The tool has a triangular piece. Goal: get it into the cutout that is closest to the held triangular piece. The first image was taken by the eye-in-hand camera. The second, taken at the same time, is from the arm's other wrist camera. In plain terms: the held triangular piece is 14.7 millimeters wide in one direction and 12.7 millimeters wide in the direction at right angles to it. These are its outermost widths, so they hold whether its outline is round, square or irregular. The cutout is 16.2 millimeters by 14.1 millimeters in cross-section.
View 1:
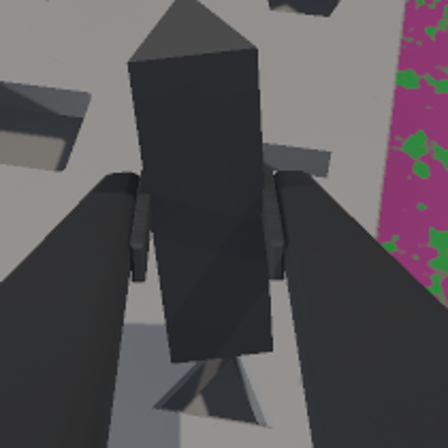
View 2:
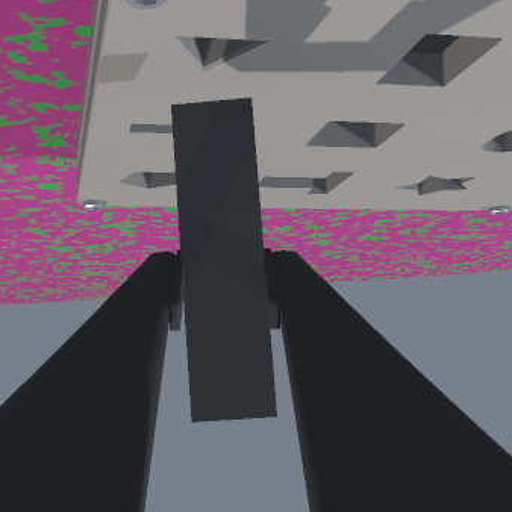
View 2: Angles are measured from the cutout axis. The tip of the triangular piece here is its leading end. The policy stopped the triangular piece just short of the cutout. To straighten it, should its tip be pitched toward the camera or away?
Its tip should be pitched away from the camera.

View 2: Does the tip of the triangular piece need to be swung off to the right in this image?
Yes.

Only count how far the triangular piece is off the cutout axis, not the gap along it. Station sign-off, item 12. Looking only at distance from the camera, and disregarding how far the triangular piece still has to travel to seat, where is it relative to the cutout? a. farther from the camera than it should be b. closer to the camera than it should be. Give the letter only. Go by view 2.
a

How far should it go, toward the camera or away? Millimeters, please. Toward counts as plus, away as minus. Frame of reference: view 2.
+3 mm

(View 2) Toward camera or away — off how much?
3 mm away from the camera.
